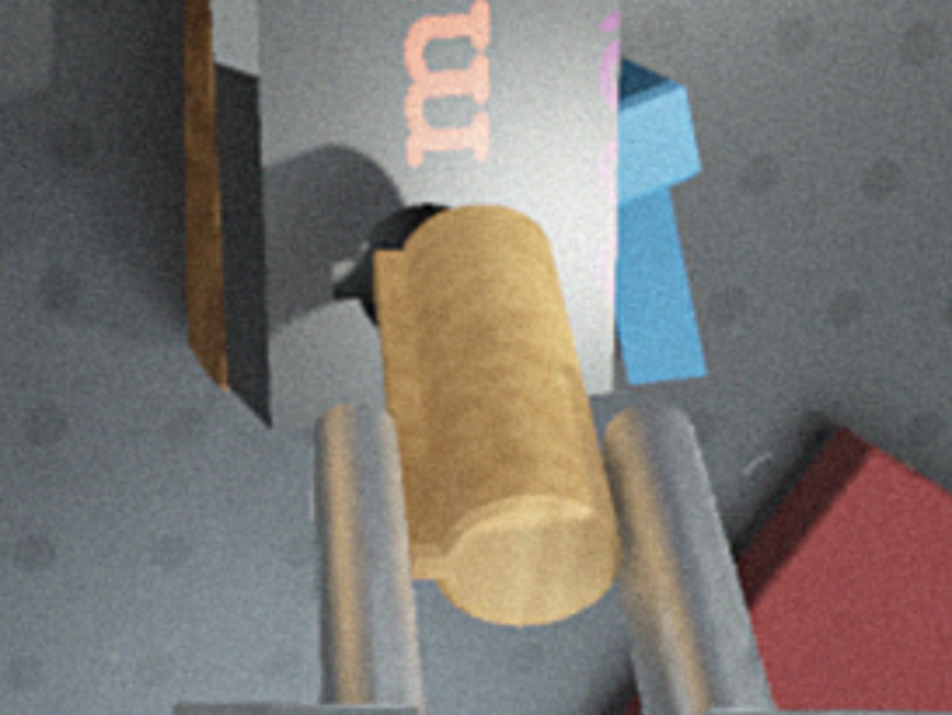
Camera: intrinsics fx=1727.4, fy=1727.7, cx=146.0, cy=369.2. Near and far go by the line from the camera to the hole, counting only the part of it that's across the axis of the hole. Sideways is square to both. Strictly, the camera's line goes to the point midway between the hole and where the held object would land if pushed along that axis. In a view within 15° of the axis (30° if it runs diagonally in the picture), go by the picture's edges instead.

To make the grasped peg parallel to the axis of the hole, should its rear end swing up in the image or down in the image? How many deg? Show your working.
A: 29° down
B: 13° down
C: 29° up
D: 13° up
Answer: Leading end at [475, 261]
30 mm back along its center line: [510, 463]
If it were straight, that would be at [611, 327]
The difference has a component of 168.4 px down in the image
At about 11.56 px/mm, that's 168.4 / 11.56 = 14.6 mm
Its rear end leans asin(14.6 / 30) = 29° that way, so its leading end points up in the image
=> C

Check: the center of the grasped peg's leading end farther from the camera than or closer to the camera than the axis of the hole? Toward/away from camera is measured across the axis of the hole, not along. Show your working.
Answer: Leading end at [475, 261], hole at [423, 273]
Gap along the axis ≈ 14.9 mm
Pushed straight in, it lands at [423, 236]
Its miss has a component of 17.5 px closer to the camera
Scale that way ≈ 8.36 px/mm
Offset = 17.5 / 8.36 = 2.1 mm
=> closer
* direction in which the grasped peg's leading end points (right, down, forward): [0.04, -0.64, 0.77]
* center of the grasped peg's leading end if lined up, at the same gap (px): [475, 301]
